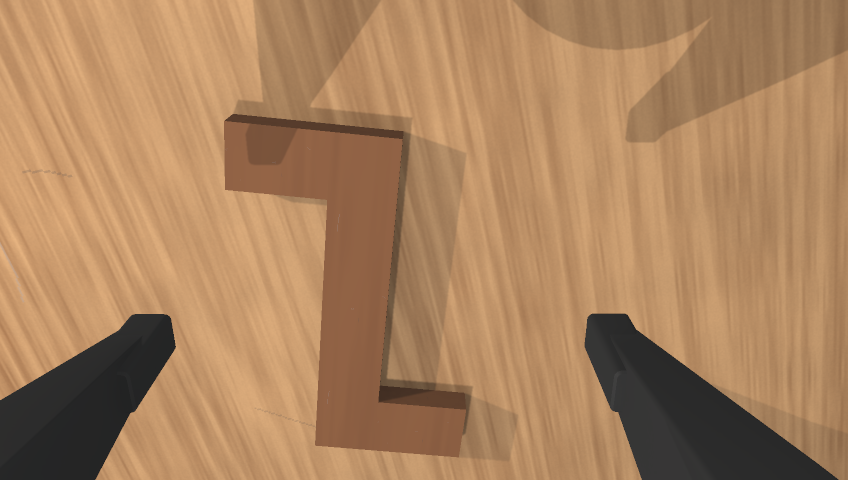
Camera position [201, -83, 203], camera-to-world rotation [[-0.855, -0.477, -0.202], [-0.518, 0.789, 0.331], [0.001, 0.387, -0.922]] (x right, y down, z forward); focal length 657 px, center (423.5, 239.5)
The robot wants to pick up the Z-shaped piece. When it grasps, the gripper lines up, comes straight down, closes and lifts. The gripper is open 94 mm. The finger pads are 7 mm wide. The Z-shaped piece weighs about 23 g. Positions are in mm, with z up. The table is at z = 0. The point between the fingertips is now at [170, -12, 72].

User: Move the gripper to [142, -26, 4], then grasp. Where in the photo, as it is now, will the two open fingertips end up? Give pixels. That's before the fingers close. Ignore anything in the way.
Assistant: [343, 228] and [631, 227]

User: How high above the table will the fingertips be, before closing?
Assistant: 4 mm

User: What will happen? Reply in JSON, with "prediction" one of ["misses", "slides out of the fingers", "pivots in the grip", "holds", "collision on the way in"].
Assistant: {"prediction": "collision on the way in"}

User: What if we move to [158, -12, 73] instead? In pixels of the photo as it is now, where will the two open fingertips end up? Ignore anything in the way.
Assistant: [221, 355] and [626, 354]

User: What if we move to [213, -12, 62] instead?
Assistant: [12, 223] and [422, 222]

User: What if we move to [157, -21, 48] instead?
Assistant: [263, 277] and [622, 277]

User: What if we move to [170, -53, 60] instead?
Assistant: [265, 167] and [683, 166]
